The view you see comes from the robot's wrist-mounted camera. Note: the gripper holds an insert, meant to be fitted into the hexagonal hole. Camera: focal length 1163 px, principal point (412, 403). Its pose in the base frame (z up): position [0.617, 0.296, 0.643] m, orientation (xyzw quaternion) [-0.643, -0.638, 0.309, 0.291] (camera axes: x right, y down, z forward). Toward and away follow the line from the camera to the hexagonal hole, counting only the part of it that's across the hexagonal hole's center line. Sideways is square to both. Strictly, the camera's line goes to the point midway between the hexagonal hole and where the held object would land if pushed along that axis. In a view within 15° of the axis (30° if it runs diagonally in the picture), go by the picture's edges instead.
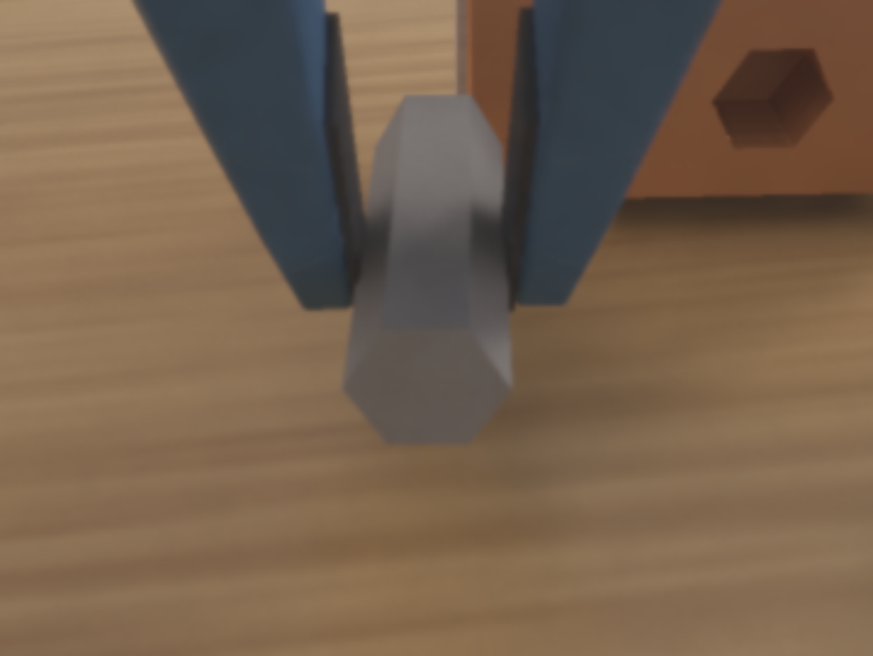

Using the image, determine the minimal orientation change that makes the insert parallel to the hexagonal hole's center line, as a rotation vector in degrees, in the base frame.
[0, 0, 2]
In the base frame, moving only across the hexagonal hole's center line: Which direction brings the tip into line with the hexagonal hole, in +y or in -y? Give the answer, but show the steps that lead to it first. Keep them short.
Move right ≈ 38.0 mm, along [0.00, 0.95, 0.32]
Move away from the camera ≈ 13.9 mm, along [0.00, 0.32, -0.95]
y: 38.0 × 0.95 + 13.9 × 0.32 = 40.5 mm
Answer: +y
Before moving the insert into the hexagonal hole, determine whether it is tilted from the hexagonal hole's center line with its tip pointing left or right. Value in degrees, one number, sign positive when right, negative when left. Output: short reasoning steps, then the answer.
Tip at (438, 146)
30 mm back along its center line: (430, 297)
If it were straight, that would be at (442, 297)
The difference has a component of 10.4 px left
At about 10.58 px/mm, that's 10.4 / 10.58 = 1.0 mm
Its back end leans asin(1.0 / 30) = 2° that way, so its tip points right
Answer: +2
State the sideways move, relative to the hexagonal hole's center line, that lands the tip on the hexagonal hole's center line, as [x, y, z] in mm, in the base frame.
[0.0, 40.5, -1.0]
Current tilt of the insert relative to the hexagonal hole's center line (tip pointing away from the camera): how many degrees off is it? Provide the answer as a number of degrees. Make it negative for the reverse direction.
+1
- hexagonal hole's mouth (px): (772, 100)
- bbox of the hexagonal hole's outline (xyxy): [714, 48, 832, 148]
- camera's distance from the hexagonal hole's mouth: 15.1 cm
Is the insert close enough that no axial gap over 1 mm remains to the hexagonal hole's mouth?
no
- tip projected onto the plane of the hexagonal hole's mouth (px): (437, 99)
